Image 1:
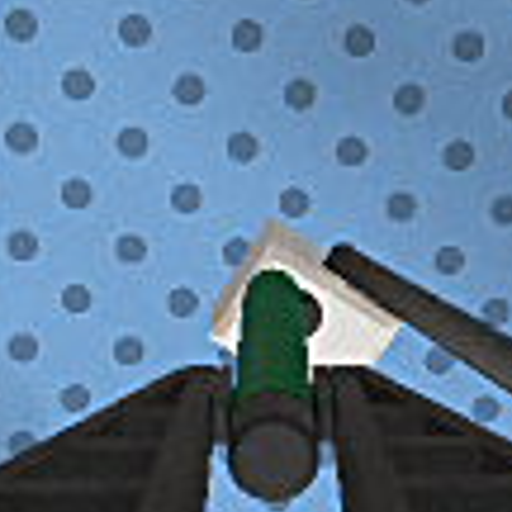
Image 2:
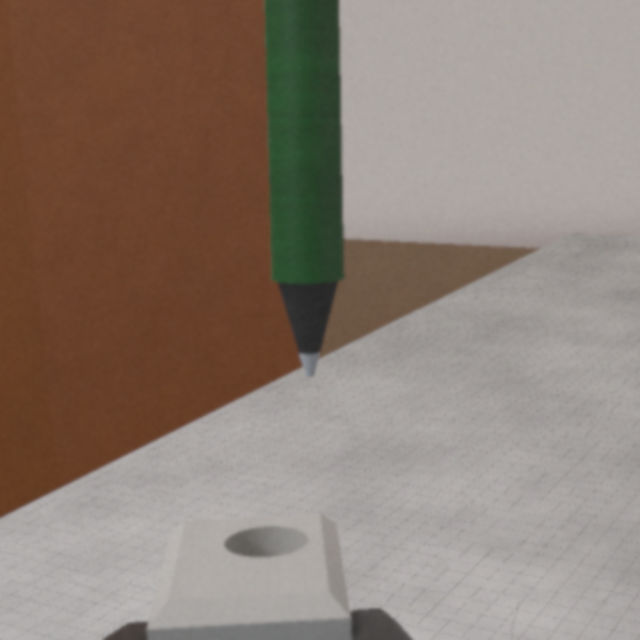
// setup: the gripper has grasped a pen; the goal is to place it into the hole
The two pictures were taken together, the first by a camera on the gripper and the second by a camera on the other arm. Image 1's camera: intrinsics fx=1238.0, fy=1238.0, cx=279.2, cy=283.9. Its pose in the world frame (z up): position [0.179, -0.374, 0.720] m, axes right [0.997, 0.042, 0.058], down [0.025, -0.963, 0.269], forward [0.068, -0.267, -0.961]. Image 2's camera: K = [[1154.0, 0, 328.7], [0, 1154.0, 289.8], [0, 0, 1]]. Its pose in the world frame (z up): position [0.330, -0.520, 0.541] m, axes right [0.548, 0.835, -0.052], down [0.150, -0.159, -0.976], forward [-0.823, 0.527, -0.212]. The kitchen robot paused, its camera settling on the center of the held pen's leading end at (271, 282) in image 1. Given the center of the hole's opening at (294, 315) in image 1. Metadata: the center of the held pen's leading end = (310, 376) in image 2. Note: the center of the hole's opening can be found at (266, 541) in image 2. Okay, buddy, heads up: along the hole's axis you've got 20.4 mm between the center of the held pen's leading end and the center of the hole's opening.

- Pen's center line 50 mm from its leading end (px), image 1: (272, 346)
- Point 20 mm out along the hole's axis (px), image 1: (297, 341)
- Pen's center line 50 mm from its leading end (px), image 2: (302, 22)
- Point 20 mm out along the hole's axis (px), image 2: (259, 399)
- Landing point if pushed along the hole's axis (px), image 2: (315, 512)
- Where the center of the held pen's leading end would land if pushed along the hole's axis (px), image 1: (270, 259)

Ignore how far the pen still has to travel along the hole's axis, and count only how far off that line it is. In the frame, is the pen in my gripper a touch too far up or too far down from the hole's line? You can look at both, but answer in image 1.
up

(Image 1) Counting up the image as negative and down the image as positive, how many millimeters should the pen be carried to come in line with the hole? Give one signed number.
+12 mm

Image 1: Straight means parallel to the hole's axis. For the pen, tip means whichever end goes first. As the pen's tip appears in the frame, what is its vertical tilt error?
Tip tilted down

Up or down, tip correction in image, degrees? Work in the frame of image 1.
Up 2°
